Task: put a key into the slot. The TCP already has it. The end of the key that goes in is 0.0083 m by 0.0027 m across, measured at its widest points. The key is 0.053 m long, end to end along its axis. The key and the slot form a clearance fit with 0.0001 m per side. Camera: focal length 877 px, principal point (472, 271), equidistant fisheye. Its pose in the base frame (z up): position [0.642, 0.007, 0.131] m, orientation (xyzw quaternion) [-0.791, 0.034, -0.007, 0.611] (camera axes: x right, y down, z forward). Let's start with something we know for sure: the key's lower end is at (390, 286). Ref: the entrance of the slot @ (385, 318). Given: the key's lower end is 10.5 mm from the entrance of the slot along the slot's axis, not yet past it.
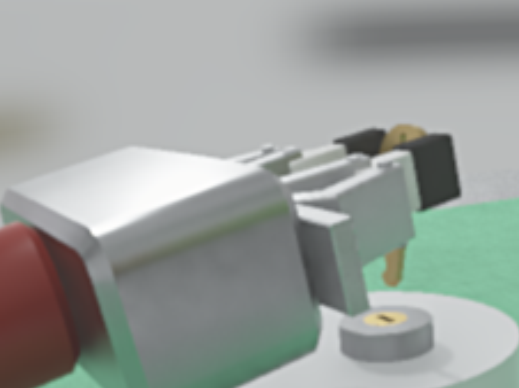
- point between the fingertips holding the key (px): (414, 160)
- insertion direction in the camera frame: [0.03, 0.97, 0.25]
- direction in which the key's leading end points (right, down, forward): [-0.12, 0.98, 0.13]
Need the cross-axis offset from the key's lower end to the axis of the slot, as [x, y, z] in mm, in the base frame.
[-2.3, -1.8, 0.0]
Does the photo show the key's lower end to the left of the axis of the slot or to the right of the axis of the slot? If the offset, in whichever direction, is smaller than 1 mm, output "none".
right
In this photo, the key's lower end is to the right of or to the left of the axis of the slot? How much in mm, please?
2.4 mm right
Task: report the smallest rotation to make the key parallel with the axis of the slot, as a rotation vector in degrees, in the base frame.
[7, -9, 0]
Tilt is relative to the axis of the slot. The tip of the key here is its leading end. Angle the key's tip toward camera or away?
away
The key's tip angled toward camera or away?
toward
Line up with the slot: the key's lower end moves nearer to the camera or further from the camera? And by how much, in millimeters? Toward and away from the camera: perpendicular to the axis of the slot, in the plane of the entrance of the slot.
Hard to tell from this view: probably between 7.0 mm nearer and 4.0 mm further. I'd look again from closer, or from another side.
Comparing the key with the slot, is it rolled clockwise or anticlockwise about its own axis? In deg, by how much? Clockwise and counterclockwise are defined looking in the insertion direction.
Unclear from this view: probably between 37° clockwise and 6° anticlockwise. A closer look or another angle would help.
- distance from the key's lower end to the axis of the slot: 2.9 mm
